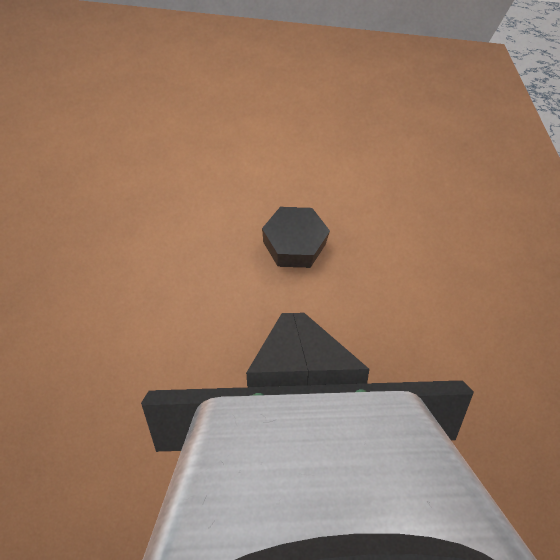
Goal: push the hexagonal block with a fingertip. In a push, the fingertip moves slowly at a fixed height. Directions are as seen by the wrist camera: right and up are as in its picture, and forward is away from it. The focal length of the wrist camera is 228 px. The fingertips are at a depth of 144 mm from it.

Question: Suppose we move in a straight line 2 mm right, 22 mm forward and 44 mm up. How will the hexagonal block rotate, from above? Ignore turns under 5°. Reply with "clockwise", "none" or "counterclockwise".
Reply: none
